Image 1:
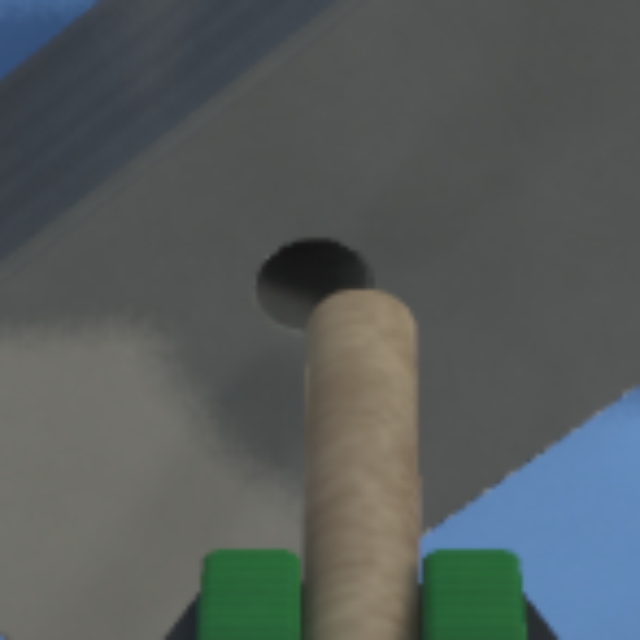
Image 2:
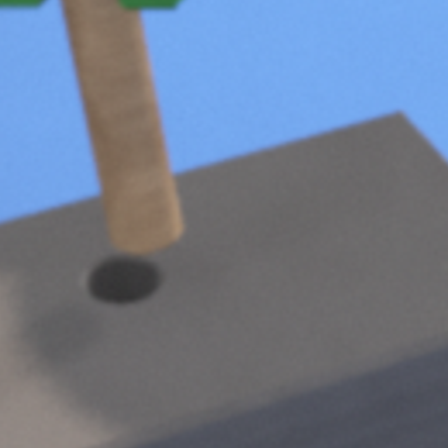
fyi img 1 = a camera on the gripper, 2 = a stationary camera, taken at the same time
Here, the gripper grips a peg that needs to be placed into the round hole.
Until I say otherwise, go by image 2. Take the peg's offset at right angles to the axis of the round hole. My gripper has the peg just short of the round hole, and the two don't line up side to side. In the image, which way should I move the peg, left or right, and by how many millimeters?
Left, 2 mm
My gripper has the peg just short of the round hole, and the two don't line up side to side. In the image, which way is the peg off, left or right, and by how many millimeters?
Right, 2 mm
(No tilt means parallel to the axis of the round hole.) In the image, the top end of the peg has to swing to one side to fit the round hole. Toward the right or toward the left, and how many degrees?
Toward the right, 7°
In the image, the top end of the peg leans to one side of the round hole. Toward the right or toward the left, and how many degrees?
Toward the left, 7°
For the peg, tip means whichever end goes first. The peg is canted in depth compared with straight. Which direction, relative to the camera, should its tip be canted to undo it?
Away from the camera
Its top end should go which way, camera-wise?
Toward the camera.
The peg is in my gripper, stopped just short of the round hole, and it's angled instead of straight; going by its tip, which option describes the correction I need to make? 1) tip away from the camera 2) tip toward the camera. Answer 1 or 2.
1
